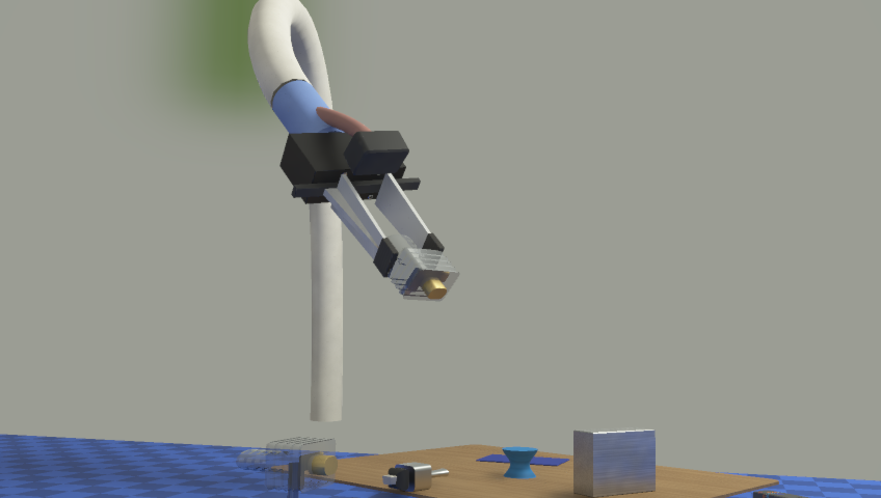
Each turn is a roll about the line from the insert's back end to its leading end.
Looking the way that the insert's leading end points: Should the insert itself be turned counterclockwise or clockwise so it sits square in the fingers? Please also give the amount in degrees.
Clockwise, 13 deg
